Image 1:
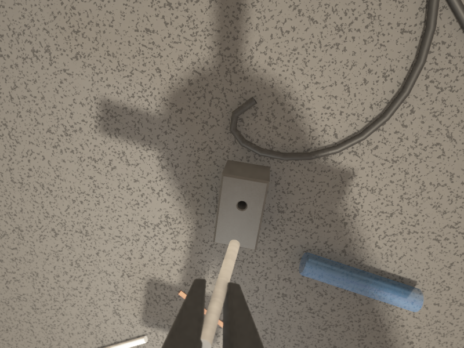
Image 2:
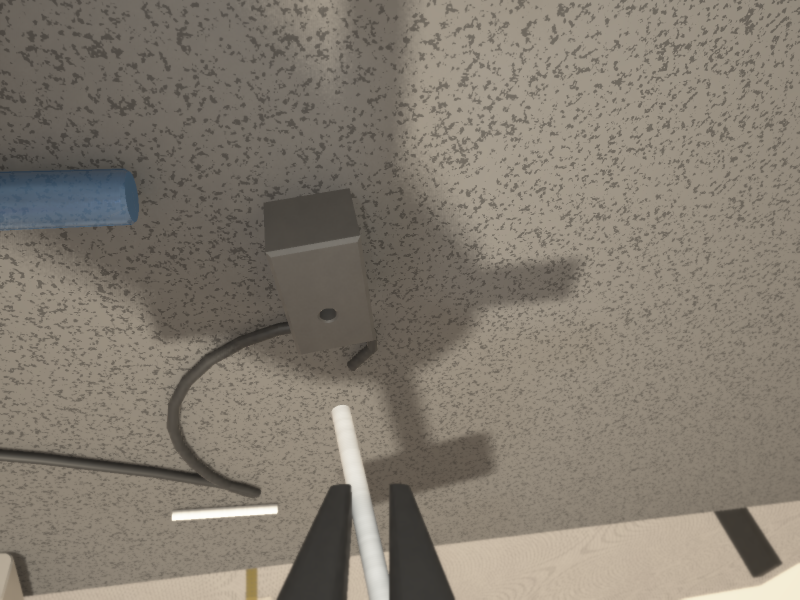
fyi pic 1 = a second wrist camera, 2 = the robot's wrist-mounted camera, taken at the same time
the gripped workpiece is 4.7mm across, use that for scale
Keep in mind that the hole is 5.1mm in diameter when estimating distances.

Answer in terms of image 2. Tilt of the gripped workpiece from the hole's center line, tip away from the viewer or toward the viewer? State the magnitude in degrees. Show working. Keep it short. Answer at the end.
If it were straight, the gripped workpiece would be seen about 56° from end-on
It's seen about 53° from end-on
Its back end leans 56 - 53 = 3° toward the viewer, so its tip points away from the viewer
Answer: Away, 3 degrees
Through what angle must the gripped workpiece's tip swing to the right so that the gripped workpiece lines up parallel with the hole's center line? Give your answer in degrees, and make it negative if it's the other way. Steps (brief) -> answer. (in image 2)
Tip at [340, 411]
30 mm back along its center line: [365, 523]
If it were straight, that would be at [357, 529]
The difference has a component of 8.5 px to the right
At about 4.78 px/mm, that's 8.5 / 4.78 = 1.8 mm
Its back end leans asin(1.8 / 30) = 3° that way, so its tip points to the left
Answer: 3
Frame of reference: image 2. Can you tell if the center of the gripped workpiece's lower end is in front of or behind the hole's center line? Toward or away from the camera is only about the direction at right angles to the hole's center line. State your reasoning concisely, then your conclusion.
Image 2: tip at [340, 411], hole at [328, 315]
Image 1: tip at [234, 244], hole at [241, 205]
Let g be the gap along the axis, d the offset away from image 2's camera, and s the offset to the right in image 2
s ≈ -0.3 mm
In image 2 it looks 24.0 mm out along the axis: 0.73 g + 0.68 d = 24.0
In image 1 it looks 17.0 mm out along the axis: 0.46 g - 0.89 d - 0.02 s = 17.0
Solving: g = 34.2 mm, d = -1.4 mm
Answer: In front
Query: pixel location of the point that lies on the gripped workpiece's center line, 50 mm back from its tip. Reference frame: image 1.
[203, 344]
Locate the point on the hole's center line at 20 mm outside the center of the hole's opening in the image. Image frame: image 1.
[238, 224]
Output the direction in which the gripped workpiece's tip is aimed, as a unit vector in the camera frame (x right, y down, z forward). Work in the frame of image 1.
[0.19, -0.41, 0.89]
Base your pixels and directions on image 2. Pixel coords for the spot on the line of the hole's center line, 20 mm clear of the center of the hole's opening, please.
[335, 369]
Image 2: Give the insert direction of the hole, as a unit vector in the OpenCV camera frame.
[-0.19, -0.70, 0.69]
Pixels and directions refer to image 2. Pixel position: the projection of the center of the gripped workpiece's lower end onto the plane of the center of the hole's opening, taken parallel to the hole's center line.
[326, 312]
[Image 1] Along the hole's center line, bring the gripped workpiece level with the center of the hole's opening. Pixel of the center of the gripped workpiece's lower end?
[241, 208]
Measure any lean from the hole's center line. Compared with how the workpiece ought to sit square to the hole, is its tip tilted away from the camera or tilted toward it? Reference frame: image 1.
Toward it
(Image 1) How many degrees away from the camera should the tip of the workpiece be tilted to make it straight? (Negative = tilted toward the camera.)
4°
